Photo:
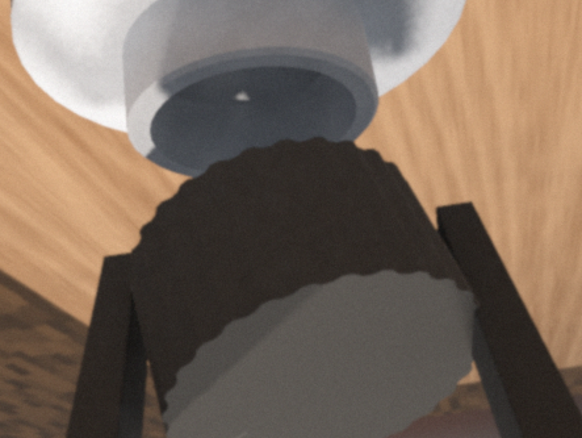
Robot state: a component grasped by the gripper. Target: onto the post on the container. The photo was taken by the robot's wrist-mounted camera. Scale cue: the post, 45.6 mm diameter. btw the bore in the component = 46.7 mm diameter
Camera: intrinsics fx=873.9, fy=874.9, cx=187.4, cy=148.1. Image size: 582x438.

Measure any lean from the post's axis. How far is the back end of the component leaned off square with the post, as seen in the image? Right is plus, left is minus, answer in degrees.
11°
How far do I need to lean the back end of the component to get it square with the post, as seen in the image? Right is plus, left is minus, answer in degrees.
-11°
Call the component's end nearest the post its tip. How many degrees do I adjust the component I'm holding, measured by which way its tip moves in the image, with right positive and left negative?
11°
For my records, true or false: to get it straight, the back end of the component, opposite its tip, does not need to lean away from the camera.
False
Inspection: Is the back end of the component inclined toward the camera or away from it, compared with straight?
The back end is inclined 17° toward the camera.
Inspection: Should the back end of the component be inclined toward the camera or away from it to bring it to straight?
The back end should be inclined 17° away from the camera.
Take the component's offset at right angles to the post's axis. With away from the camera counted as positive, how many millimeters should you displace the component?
-6 mm
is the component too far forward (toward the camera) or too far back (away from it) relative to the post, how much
too far back, 6 mm
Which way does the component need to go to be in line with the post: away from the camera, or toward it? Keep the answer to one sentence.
It needs to go toward the camera.
